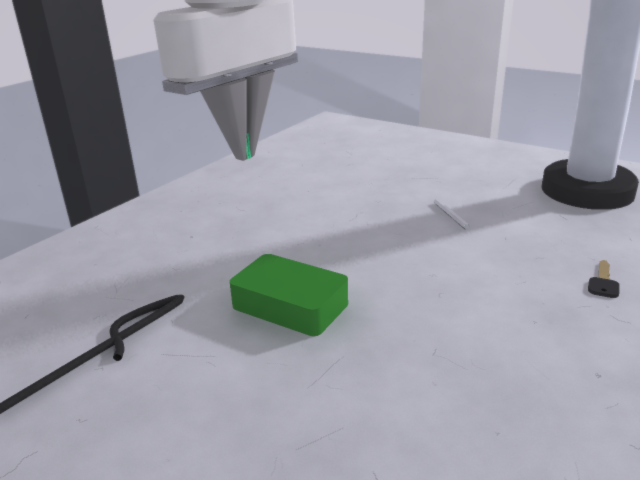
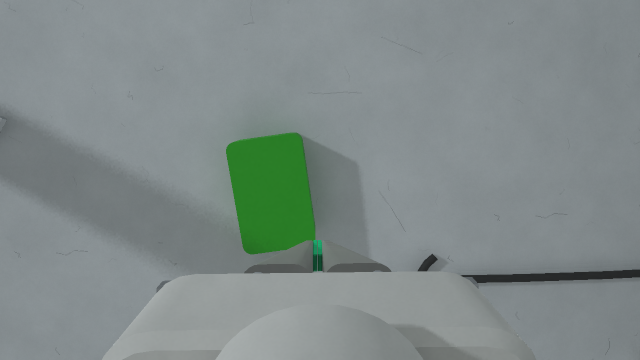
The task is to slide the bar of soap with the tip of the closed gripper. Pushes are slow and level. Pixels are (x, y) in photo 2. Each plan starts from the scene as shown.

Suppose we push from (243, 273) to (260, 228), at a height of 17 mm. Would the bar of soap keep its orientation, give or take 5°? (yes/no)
yes

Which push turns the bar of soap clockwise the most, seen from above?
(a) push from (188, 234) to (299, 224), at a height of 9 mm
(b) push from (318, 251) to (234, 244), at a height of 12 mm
(b)

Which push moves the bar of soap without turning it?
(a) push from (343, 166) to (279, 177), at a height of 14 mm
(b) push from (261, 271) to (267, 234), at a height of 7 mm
(b)

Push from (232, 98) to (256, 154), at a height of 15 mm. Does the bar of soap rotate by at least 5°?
No
